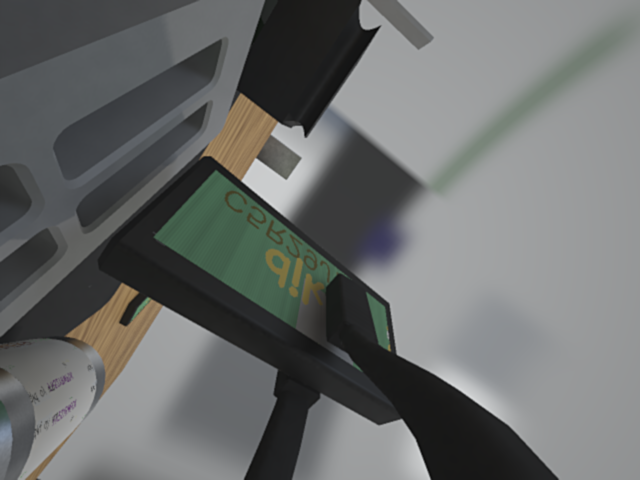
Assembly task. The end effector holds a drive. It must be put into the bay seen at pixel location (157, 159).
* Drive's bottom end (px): [161, 197]
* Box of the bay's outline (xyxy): [77, 100, 212, 233]
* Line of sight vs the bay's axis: 71°
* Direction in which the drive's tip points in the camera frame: [-0.71, -0.60, -0.37]
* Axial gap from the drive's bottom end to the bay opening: 7 mm

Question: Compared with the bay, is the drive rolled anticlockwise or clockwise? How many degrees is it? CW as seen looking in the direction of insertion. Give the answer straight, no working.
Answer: 20° clockwise

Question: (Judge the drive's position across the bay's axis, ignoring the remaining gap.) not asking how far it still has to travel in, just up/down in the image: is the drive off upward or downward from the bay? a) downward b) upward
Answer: a

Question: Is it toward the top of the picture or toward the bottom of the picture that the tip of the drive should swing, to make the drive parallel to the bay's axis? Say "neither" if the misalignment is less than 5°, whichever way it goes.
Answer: neither

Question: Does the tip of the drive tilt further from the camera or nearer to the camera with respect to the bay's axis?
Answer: Nearer

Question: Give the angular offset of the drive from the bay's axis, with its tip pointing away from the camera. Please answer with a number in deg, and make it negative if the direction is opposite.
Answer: -10

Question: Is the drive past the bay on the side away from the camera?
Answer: No

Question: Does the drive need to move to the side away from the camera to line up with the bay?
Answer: Yes

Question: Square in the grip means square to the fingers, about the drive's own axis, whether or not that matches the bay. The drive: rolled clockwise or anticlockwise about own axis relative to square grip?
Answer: Anticlockwise
